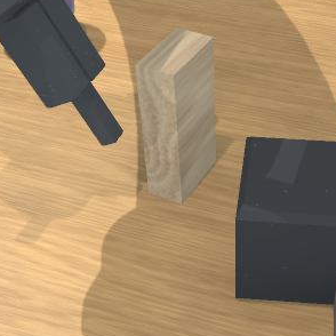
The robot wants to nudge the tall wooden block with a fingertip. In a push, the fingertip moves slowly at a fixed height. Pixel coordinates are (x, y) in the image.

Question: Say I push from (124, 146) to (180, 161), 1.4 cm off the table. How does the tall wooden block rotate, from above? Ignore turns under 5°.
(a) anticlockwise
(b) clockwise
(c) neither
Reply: a
